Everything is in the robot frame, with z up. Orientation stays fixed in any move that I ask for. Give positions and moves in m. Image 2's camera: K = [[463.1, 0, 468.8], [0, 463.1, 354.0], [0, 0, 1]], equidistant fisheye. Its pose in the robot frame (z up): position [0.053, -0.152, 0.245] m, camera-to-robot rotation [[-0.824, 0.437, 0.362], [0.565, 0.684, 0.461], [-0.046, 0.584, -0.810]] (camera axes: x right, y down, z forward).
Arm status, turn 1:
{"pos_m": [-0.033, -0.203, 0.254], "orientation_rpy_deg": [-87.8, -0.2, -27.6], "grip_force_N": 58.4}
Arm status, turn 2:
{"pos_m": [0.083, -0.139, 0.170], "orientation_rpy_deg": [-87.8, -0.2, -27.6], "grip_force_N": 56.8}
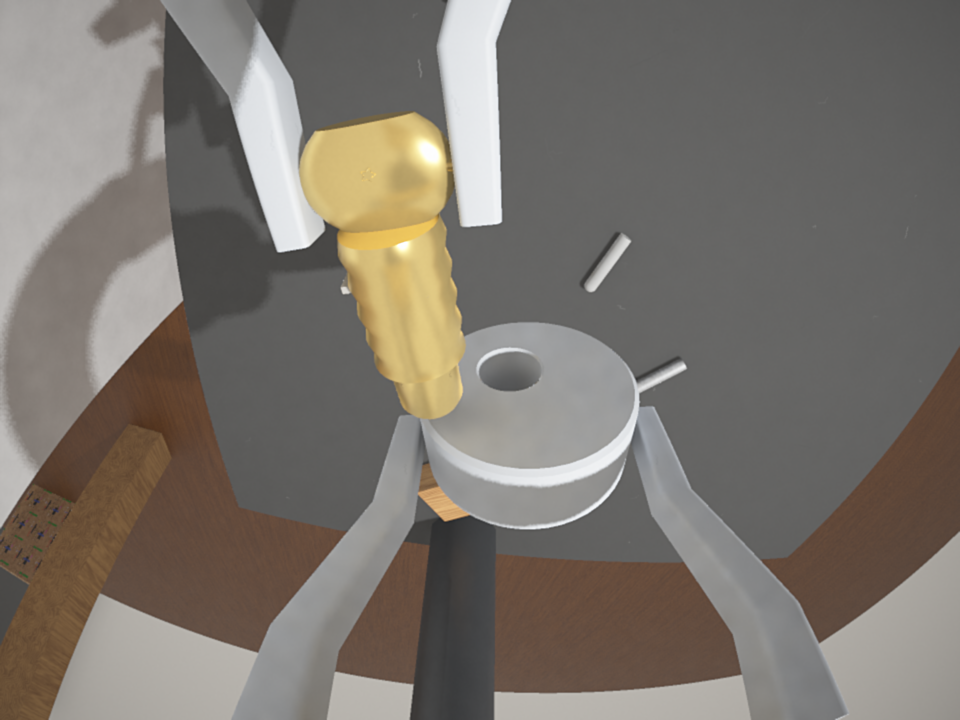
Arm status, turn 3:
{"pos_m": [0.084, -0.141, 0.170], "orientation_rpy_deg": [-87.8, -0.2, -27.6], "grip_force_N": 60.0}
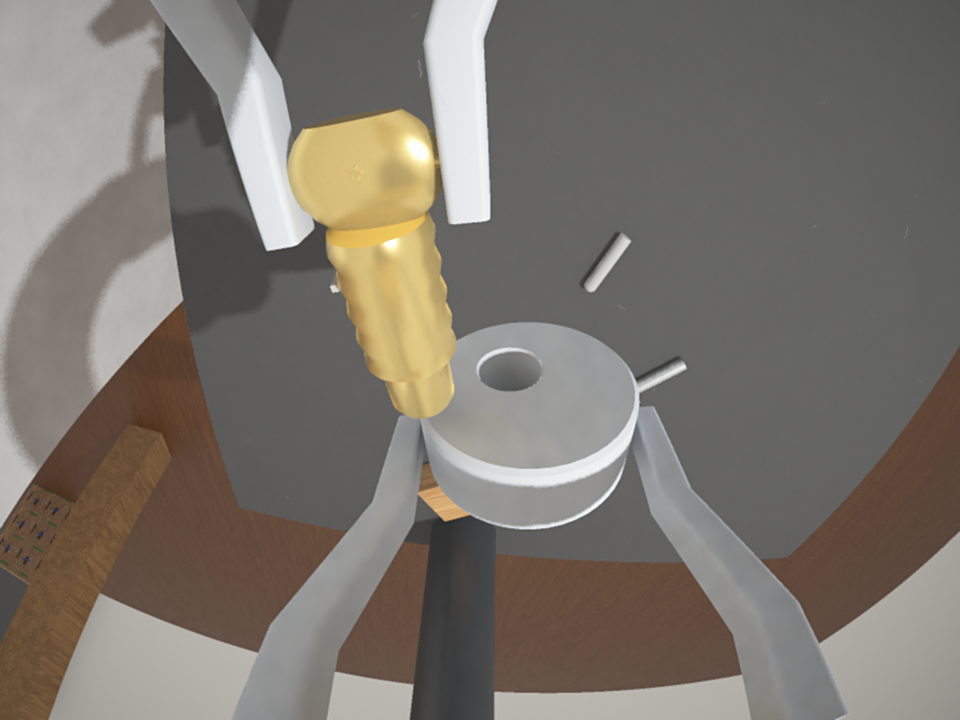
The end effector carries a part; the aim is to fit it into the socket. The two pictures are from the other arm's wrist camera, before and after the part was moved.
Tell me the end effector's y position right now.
-0.141 m
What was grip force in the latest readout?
60.0 N
